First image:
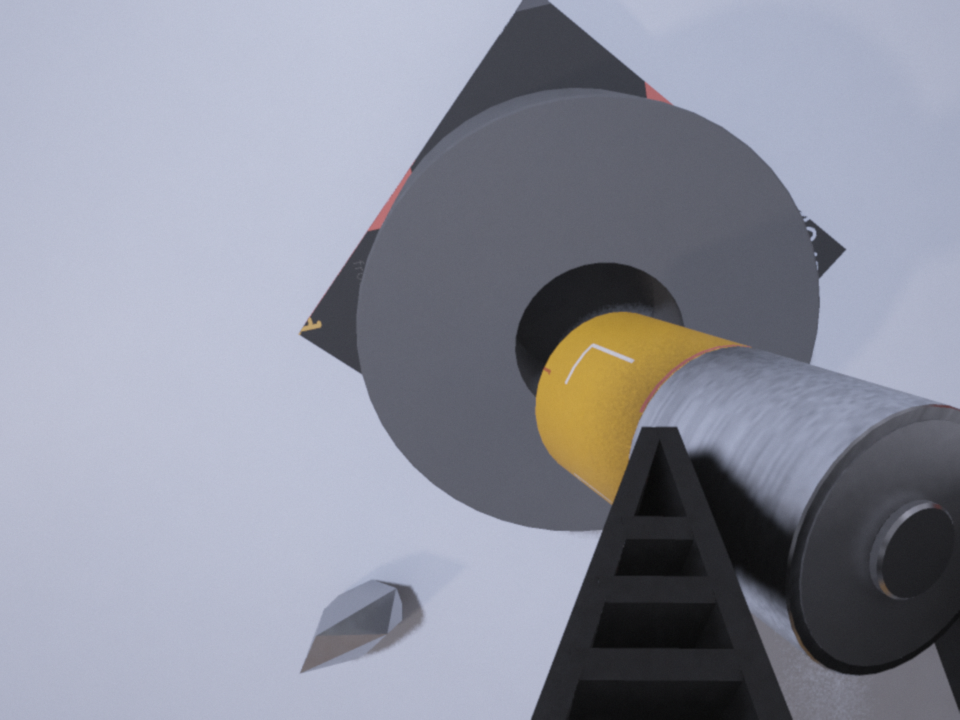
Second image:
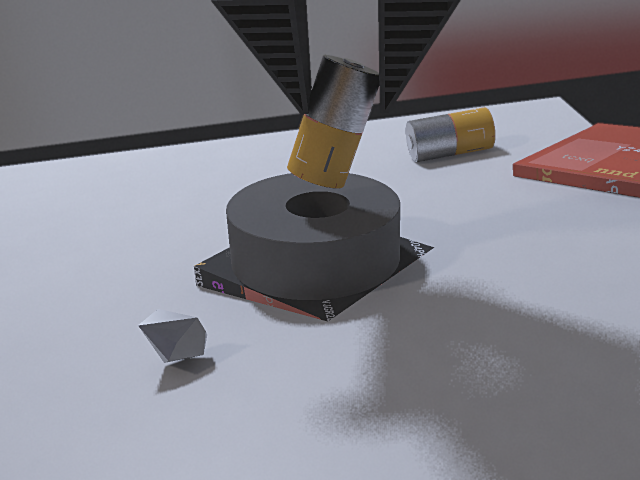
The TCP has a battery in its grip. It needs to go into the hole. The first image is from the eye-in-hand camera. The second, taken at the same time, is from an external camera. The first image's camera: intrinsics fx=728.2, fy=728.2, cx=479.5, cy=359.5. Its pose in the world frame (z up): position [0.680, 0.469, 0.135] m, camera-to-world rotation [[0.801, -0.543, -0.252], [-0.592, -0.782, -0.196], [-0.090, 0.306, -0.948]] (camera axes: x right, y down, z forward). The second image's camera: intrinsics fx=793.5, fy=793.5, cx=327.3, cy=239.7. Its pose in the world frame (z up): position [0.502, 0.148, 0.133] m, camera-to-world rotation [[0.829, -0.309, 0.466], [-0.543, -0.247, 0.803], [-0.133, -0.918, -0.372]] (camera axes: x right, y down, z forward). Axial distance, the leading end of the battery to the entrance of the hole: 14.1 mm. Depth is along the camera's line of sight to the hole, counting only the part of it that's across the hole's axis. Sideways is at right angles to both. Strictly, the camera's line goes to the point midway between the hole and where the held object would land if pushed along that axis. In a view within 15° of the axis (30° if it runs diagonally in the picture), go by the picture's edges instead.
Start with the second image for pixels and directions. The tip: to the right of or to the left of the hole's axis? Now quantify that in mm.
0.5 mm left

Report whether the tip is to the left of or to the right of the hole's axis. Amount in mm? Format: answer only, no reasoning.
0.5 mm left

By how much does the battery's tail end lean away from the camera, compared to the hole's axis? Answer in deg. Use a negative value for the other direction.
7

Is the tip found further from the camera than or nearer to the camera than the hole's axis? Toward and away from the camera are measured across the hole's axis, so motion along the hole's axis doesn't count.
nearer

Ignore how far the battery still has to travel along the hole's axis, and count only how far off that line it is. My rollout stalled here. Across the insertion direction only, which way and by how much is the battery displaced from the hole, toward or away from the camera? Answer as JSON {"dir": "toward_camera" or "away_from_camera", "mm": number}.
{"dir": "toward_camera", "mm": 2.8}
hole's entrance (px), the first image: [599, 345]
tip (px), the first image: [612, 396]
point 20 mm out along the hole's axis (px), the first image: [623, 396]
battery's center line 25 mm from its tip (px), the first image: [721, 452]
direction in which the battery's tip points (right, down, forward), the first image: [-0.35, -0.22, 0.91]
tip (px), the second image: [315, 176]
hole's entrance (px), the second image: [317, 204]
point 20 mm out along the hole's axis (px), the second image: [315, 161]
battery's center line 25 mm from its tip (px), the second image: [333, 122]
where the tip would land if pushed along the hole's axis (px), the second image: [316, 206]
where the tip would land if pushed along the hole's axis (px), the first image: [597, 360]

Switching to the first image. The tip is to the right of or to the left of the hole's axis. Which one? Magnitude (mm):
1.5 mm left

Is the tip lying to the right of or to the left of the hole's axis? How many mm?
1.5 mm left
